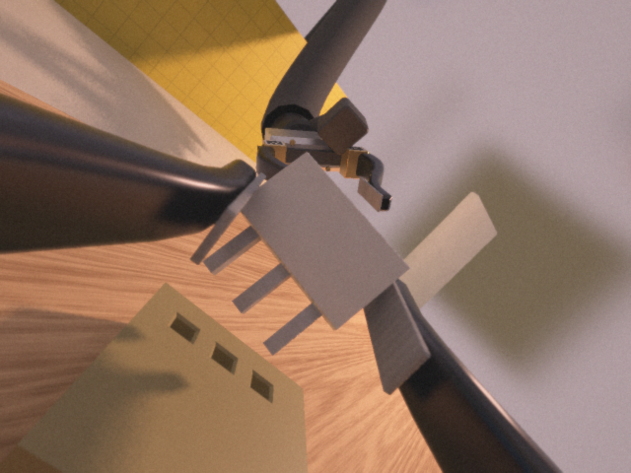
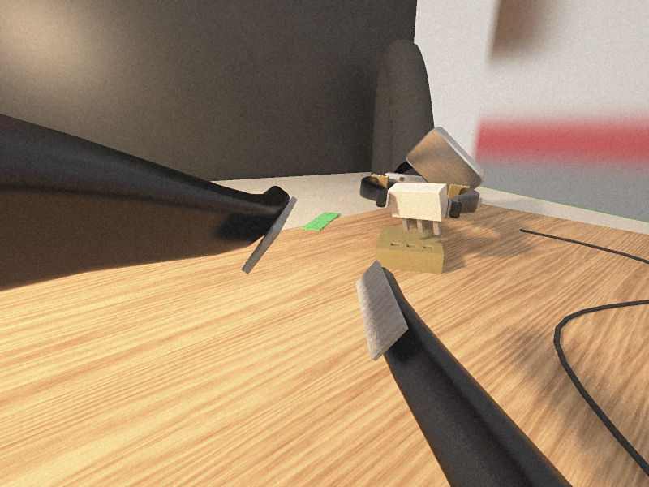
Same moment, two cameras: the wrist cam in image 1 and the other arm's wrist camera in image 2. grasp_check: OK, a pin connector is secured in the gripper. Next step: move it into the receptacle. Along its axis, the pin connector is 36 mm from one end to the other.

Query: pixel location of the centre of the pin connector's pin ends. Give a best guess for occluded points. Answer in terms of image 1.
(237, 307)

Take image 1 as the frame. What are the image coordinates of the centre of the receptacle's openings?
(224, 357)

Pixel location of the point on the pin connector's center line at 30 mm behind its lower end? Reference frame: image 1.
(336, 230)

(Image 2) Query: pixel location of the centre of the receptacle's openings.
(411, 245)

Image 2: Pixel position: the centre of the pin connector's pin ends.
(421, 231)

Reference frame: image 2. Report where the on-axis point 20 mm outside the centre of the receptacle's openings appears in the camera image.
(414, 220)

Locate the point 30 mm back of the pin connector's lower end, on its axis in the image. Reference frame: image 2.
(416, 195)

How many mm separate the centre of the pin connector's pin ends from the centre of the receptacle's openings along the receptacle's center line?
12 mm

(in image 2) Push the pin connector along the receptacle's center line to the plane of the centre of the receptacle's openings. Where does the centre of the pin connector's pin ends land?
(420, 246)

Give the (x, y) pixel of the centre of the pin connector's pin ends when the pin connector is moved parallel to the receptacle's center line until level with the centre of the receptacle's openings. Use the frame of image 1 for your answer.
(205, 342)

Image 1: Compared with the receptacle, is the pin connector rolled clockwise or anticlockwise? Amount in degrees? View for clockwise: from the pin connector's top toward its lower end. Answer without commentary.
clockwise, 24 degrees

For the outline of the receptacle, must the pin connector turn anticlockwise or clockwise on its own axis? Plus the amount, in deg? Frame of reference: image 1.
anticlockwise, 24 degrees

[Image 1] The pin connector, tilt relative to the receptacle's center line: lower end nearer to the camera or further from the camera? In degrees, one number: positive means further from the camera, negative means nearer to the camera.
-16

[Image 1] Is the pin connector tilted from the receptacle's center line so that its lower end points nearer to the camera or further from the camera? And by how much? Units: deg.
nearer, 16 degrees

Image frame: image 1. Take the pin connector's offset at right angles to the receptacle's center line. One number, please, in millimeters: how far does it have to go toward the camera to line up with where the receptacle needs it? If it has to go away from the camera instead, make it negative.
-1 mm

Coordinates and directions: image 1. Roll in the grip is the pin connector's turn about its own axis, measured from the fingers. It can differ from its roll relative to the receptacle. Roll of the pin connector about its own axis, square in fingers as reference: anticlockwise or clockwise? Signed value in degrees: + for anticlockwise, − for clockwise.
-21

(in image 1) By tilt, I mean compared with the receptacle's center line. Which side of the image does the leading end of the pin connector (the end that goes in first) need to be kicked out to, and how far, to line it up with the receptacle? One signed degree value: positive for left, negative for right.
-8°

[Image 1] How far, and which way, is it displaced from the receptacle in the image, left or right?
6 mm left

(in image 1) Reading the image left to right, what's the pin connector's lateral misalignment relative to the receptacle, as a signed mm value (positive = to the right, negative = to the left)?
-6 mm
